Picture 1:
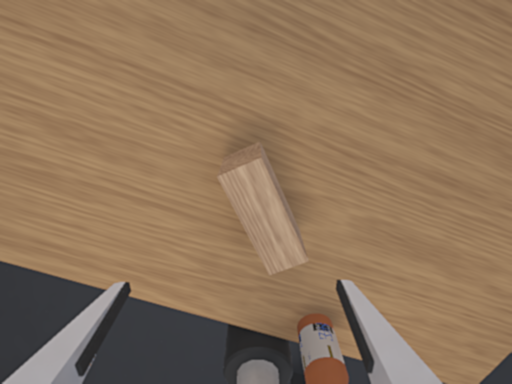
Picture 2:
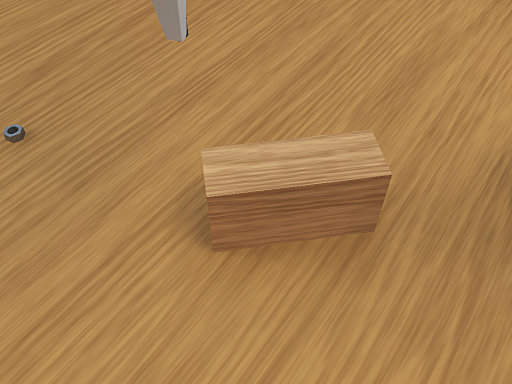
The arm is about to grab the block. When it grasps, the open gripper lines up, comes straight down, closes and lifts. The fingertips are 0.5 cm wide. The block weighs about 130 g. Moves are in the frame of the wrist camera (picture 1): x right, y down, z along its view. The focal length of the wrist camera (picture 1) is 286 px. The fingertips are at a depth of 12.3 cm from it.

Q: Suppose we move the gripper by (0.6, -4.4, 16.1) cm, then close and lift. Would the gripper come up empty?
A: No
